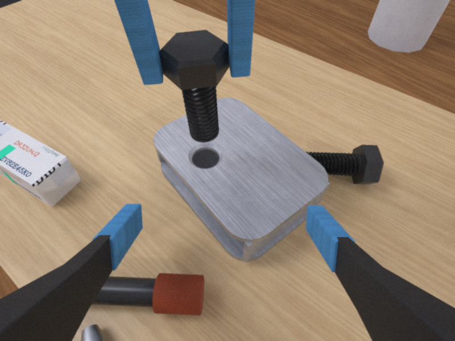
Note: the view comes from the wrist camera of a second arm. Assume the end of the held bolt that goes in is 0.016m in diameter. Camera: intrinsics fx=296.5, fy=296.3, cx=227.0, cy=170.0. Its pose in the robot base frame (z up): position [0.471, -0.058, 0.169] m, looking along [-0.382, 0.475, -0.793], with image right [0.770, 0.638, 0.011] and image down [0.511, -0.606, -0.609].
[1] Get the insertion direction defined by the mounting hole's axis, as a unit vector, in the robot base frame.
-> [0.00, 0.00, -1.00]
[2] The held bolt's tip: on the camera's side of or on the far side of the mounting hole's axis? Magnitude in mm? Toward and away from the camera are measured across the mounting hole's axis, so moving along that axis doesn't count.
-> camera's side, 6 mm
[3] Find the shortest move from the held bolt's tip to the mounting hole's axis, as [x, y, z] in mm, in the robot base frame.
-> [-4.9, 4.2, 0.0]
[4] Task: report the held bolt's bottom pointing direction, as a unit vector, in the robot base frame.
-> [0.03, 0.03, -1.00]
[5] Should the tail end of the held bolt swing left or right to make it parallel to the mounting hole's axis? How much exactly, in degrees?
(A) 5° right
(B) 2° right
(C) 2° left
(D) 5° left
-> B
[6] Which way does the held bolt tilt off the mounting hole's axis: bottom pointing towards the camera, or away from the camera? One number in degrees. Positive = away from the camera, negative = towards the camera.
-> 0
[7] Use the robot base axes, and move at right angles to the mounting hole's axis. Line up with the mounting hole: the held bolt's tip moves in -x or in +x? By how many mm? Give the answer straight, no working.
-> -x, 5 mm
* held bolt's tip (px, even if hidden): (204, 132)
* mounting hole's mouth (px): (205, 155)
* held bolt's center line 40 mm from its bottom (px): (196, 65)
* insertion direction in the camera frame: [-0.01, 0.61, 0.79]
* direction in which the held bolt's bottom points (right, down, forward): [0.03, 0.61, 0.79]
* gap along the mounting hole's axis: 26 mm
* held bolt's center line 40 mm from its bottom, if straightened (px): (199, 65)
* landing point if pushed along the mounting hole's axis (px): (206, 163)
